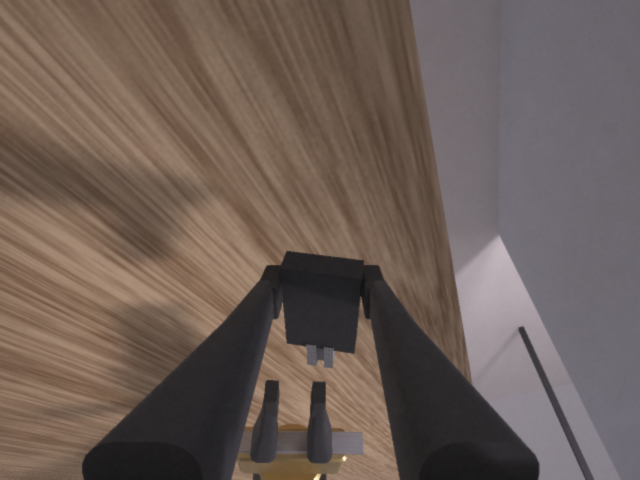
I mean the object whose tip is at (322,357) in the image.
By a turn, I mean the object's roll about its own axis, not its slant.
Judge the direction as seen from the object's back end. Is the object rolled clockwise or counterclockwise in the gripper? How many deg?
10° clockwise
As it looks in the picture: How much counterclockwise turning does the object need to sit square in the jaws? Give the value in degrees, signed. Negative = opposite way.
10
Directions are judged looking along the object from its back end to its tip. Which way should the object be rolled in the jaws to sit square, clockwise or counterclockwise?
counterclockwise
